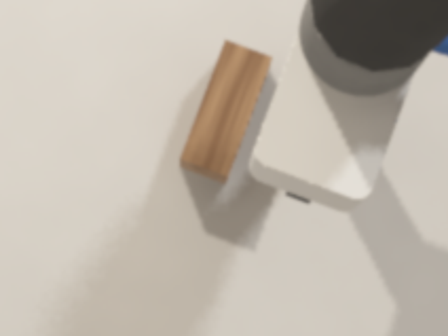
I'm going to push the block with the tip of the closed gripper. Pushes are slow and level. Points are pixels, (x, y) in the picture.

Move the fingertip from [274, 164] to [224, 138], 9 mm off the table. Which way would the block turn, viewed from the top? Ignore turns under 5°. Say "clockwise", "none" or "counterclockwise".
clockwise
